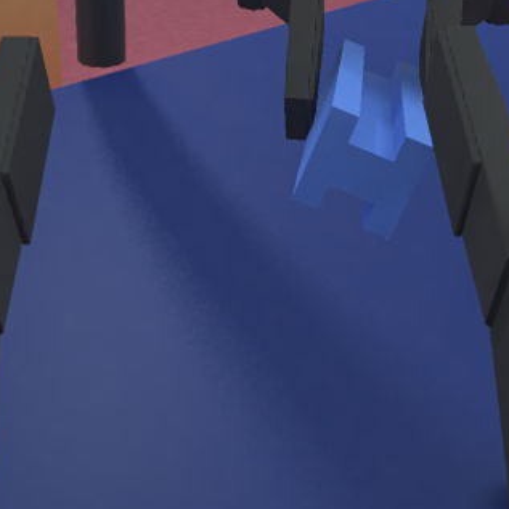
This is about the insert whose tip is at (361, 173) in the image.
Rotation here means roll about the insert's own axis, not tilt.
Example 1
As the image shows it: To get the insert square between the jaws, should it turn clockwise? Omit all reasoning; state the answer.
No
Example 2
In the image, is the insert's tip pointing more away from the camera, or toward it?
Toward
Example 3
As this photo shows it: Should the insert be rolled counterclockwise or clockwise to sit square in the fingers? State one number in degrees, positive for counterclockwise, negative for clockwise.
+19
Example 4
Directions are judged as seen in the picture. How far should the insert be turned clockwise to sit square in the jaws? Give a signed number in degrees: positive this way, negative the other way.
-19
